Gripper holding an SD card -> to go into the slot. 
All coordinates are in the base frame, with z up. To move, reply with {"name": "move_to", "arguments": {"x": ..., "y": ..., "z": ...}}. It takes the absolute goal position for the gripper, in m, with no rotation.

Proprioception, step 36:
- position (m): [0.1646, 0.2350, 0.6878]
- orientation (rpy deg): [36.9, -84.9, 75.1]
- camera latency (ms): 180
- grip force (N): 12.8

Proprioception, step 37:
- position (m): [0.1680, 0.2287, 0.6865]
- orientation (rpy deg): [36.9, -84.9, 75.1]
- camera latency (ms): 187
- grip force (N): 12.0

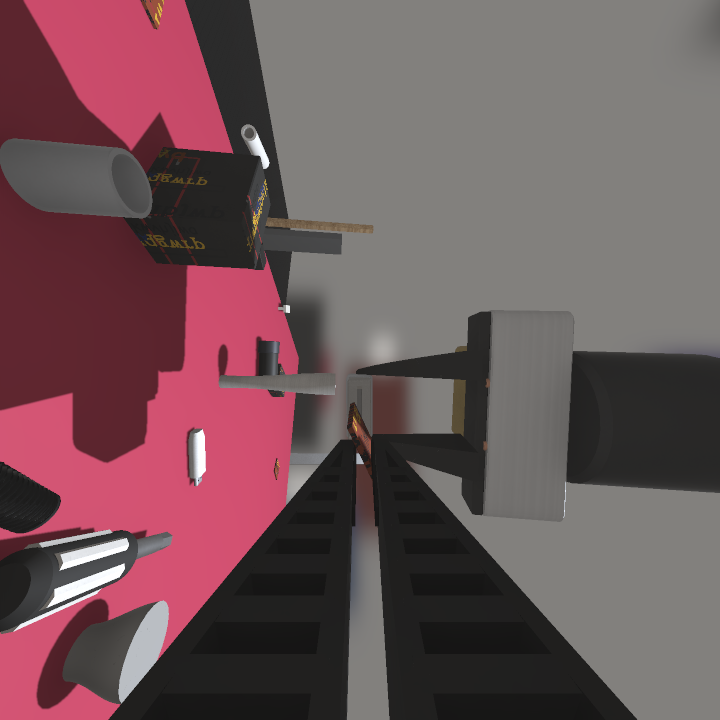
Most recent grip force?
12.0 N

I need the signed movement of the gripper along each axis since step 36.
[0.0034, -0.0063, -0.0013]
